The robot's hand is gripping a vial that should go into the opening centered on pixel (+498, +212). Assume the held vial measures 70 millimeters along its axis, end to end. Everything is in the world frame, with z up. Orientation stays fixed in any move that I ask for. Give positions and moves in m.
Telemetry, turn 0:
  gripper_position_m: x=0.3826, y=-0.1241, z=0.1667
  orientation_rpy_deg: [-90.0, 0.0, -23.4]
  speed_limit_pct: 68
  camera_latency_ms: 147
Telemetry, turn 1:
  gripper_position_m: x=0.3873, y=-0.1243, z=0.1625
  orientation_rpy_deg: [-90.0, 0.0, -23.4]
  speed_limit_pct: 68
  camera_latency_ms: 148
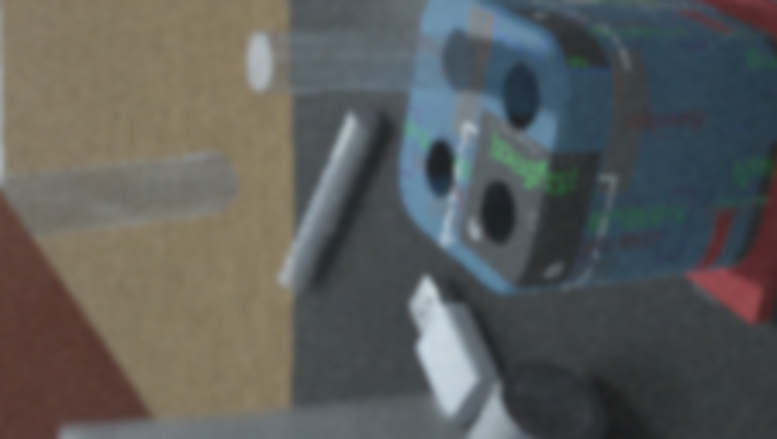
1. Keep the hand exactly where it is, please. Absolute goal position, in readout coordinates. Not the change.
x=0.3873, y=-0.1243, z=0.1625

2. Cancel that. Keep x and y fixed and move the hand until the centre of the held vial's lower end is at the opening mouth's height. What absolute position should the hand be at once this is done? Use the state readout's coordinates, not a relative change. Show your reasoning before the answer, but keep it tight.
Now at x=0.3873, y=-0.1243, z=0.1625
Move by x=0.0000, y=0.0000, z=-0.0452
x: 0.3873 + 0.0000 = 0.3873
y: -0.1243 + 0.0000 = -0.1243
z: 0.1625 - 0.0452 = 0.1173
=> x=0.3873, y=-0.1243, z=0.1173

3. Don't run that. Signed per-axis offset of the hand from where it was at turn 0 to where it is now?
x=0.0047, y=-0.0002, z=-0.0042
